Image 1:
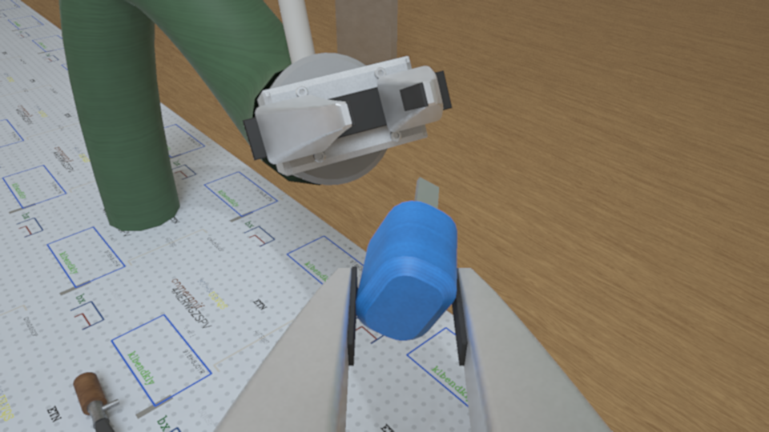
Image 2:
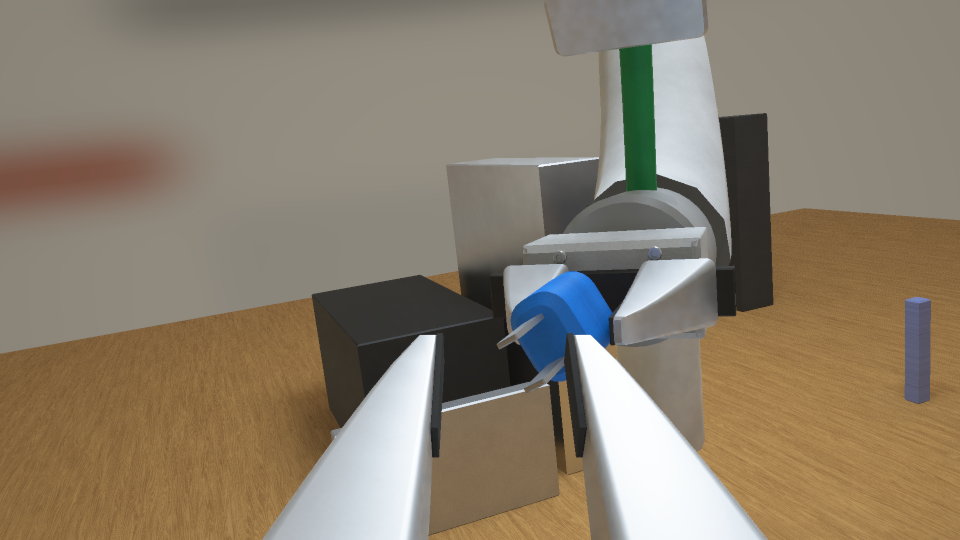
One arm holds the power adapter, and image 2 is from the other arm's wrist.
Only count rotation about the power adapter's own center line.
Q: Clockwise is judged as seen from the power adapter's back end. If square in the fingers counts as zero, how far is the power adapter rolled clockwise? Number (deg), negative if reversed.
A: +28
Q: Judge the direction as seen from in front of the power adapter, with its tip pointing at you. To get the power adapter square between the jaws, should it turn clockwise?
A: yes
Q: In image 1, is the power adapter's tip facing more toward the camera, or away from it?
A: away
